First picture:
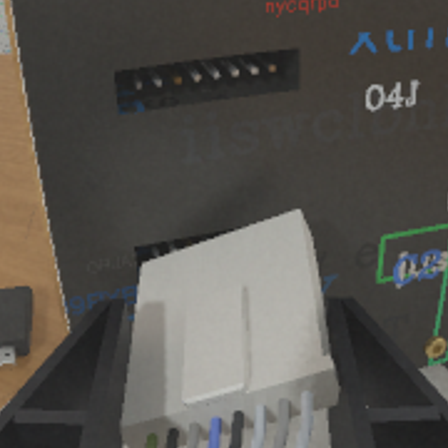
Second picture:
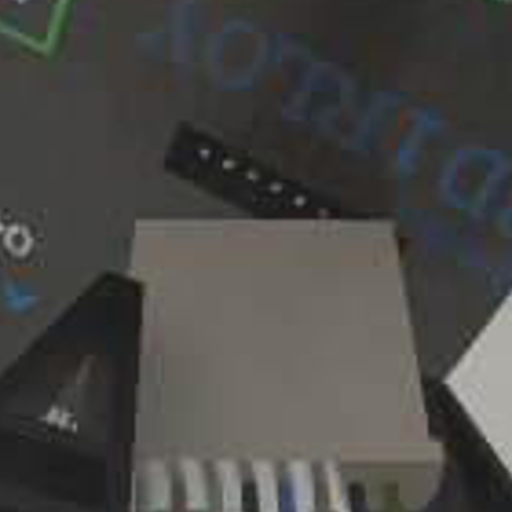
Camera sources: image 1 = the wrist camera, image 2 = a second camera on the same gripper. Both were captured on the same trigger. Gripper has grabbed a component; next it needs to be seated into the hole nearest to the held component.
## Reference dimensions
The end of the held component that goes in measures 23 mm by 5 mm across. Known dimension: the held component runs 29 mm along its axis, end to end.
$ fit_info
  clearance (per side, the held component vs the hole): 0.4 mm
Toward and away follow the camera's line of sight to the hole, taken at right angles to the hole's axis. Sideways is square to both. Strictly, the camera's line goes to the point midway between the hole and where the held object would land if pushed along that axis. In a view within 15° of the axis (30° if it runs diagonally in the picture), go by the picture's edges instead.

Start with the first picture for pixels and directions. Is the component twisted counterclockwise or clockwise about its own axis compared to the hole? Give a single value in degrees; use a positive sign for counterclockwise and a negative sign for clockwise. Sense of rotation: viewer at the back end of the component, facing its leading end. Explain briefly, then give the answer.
Across its leading end, its midline runs from (150, 275) to (305, 221)
Matched to the hole, that would run from (141, 251) to (310, 247)
So it's rolled about 21° counterclockwise
So: 21
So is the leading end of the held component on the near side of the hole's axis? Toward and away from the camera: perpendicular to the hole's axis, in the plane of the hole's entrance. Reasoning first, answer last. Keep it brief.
The first picture: leading end at (225, 249), hole at (219, 249)
The second picture: leading end at (264, 239), hole at (283, 203)
Let g be the gap along the axis, d the offset away from the first picture's camera, and s the offset to the right in the first picture
s ≈ 0.8 mm
In the first picture it looks 0.4 mm out along the axis: 0.57 g + 0.82 d - 0.01 s = 0.4
In the second picture it looks 3.8 mm out along the axis: 0.57 g - 0.77 d + 0.3 s = 3.8
Solving: g = 3.6 mm, d = -2.0 mm
So: yes
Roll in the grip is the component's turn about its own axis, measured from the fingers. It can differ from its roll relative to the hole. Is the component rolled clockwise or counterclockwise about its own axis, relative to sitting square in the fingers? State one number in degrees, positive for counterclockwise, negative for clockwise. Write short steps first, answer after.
Across its leading end, its midline runs from (150, 275) to (305, 221)
Square in the fingers, that would run from (141, 250) to (310, 248)
So it's rolled about 22° counterclockwise
So: 22
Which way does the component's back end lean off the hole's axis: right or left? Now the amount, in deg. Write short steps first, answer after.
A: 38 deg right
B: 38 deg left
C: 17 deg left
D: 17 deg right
Leading end at (225, 249)
20 mm back along its center line: (226, 353)
If it were straight, that would be at (274, 338)
The difference has a component of 49.7 px left
At about 8.78 px/mm, that's 49.7 / 8.78 = 5.7 mm
Its back end leans asin(5.7 / 20) = 17° that way, so its leading end points right
So: C
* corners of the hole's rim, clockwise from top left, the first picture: (134, 246), (298, 217), (297, 251), (138, 281)
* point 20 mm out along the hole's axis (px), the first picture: (264, 334)
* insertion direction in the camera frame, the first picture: [-0.24, -0.55, 0.80]
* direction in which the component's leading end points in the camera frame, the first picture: [0.03, -0.64, 0.77]
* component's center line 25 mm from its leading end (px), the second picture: (266, 440)
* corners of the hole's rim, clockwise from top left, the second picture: (180, 120), (409, 240), (382, 283), (160, 167)
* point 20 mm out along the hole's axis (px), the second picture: (216, 333)
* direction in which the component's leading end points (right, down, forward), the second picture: [0.03, -0.64, 0.77]
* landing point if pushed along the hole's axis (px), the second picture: (274, 219)
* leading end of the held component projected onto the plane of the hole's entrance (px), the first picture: (218, 236)
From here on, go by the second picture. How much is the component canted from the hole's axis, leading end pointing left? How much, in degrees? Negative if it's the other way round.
16
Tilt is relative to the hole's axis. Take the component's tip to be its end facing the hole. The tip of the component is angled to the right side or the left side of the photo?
It is angled to the left side.
